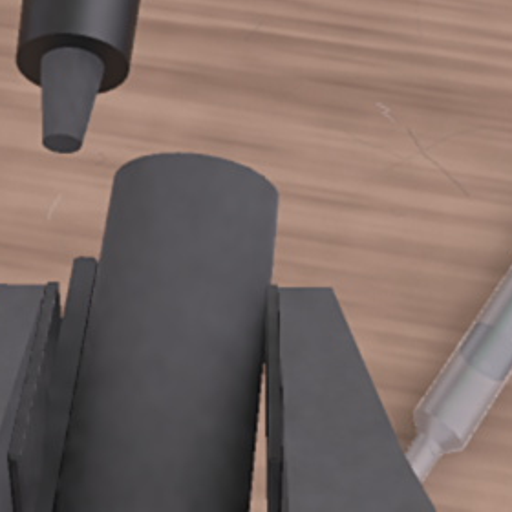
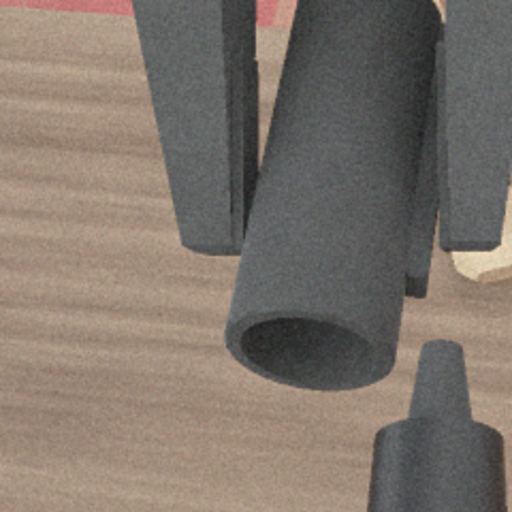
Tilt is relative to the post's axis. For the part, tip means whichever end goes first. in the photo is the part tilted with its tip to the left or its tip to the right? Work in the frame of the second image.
left
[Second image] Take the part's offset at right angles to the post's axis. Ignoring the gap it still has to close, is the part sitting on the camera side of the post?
No
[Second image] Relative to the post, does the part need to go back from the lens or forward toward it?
Forward toward the lens, 7 mm.
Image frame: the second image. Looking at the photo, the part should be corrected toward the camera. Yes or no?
Yes
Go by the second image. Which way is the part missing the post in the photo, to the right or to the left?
It's missing it to the left.
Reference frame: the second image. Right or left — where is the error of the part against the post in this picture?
Left
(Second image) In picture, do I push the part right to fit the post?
Yes
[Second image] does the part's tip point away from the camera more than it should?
no
